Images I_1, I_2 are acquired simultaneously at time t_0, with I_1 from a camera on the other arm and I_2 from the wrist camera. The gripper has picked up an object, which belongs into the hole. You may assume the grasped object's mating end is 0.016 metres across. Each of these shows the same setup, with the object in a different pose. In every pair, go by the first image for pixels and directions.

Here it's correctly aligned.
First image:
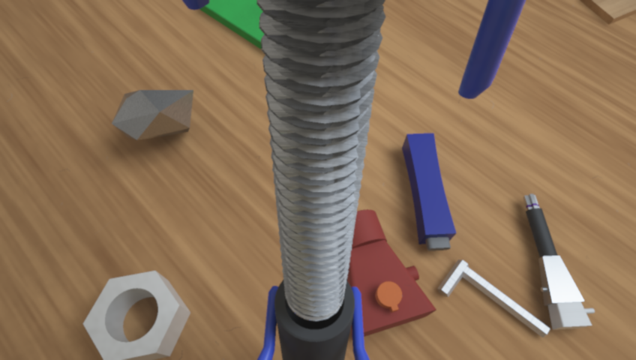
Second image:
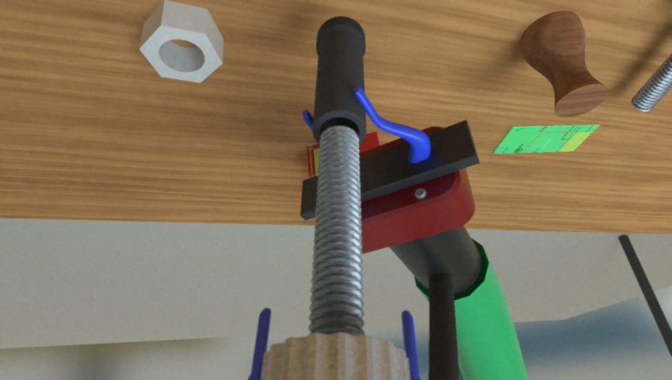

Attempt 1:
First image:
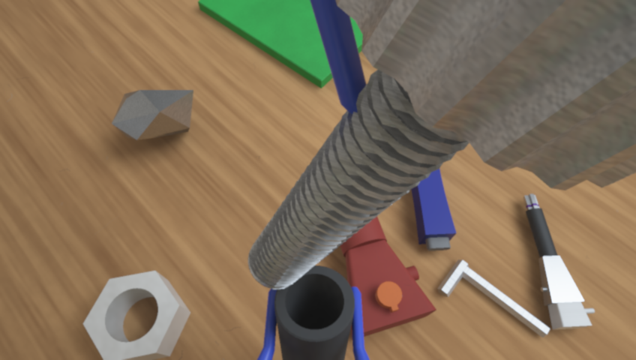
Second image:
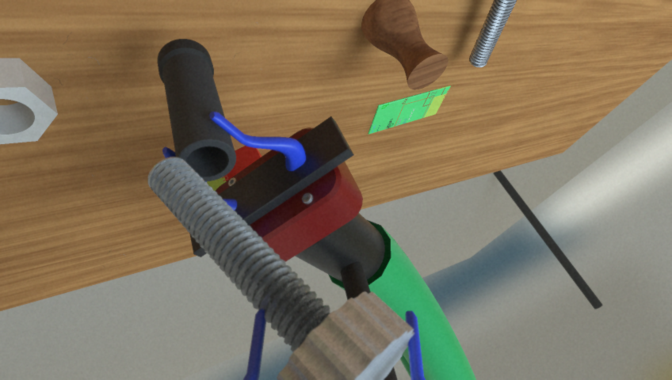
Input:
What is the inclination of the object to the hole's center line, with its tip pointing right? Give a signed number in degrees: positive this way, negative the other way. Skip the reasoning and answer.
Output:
-18.9

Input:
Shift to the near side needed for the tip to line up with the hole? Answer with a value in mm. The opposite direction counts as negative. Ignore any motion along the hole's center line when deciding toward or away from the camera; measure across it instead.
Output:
10.6

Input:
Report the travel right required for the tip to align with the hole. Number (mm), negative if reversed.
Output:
10.6

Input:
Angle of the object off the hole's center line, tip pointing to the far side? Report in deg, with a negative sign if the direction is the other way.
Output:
14.5
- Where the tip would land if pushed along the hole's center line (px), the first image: (275, 268)

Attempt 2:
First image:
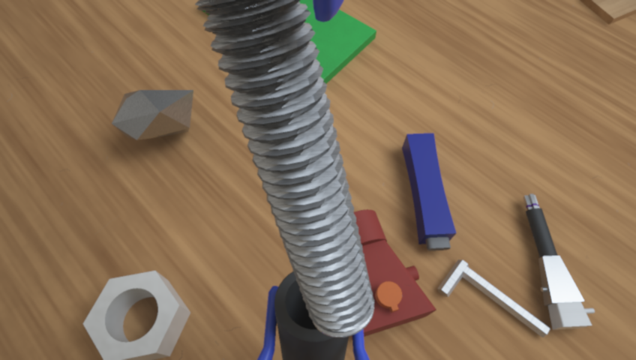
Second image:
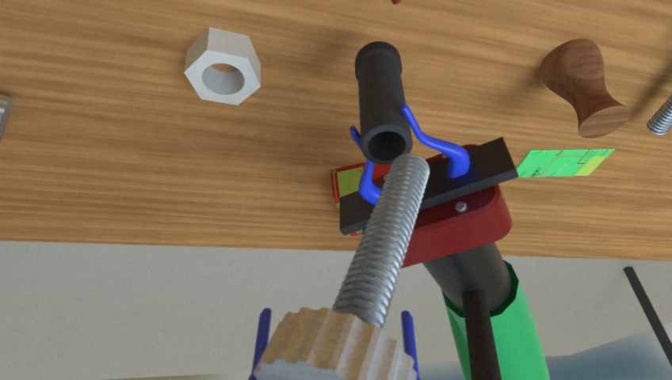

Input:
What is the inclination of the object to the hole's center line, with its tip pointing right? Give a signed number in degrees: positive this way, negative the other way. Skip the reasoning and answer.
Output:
14.7

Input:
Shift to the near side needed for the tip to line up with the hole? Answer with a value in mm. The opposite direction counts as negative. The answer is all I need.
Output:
-6.8

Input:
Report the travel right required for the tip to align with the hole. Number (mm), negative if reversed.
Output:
-7.4

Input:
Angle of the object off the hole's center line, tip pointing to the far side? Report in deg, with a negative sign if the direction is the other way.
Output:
-12.5
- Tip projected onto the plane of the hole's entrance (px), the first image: (340, 327)
